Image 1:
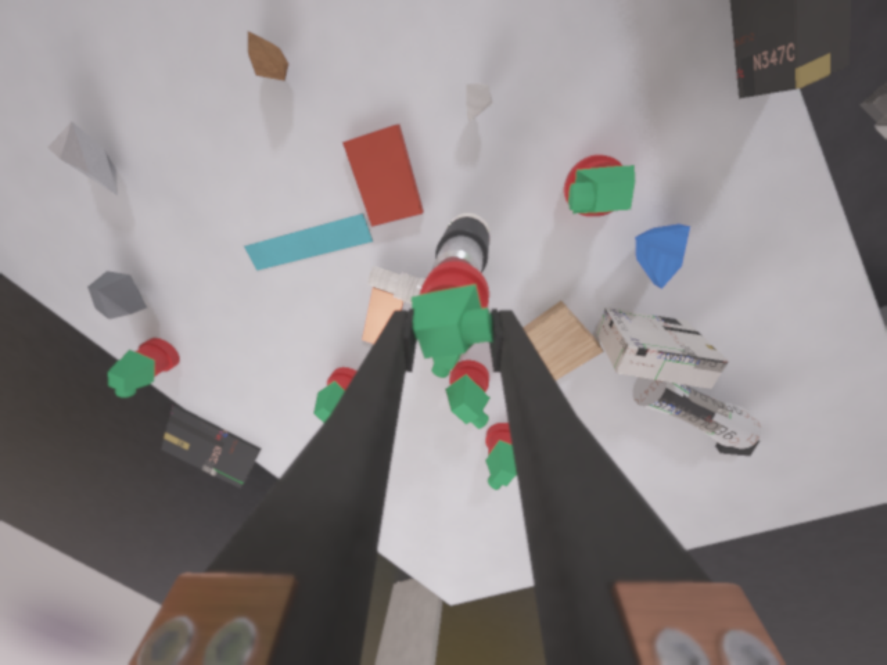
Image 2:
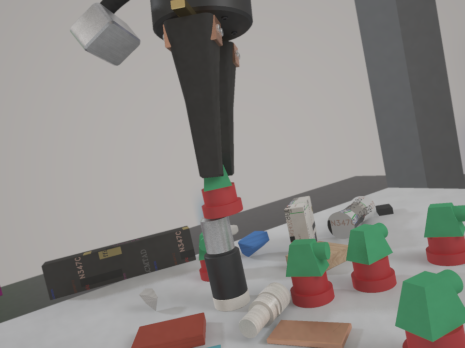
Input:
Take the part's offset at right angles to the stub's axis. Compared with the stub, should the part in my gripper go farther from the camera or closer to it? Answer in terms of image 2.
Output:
It should go farther from the camera.
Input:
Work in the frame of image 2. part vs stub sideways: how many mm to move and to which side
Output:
8.4 mm, left
